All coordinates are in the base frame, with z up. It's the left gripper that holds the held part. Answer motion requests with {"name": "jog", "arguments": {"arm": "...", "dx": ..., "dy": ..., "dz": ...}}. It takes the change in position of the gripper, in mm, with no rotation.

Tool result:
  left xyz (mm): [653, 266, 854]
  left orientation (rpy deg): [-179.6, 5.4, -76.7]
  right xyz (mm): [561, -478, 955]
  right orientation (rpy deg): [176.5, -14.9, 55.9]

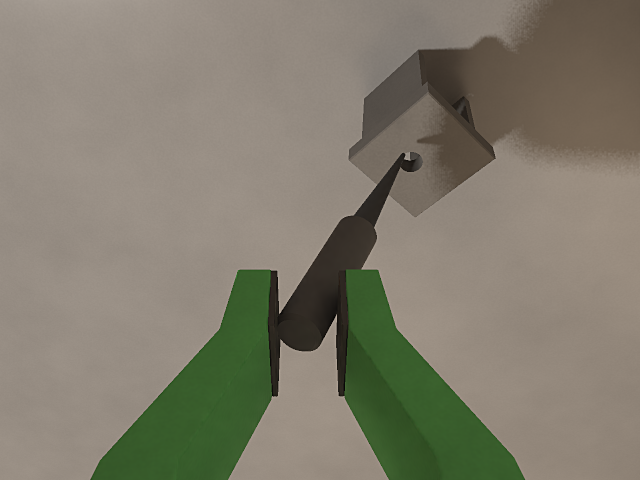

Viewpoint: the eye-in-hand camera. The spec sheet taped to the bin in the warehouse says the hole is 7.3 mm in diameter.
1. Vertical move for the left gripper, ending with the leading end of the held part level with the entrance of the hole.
{"name": "jog", "arguments": {"arm": "left", "dx": 0, "dy": 0, "dz": -8}}
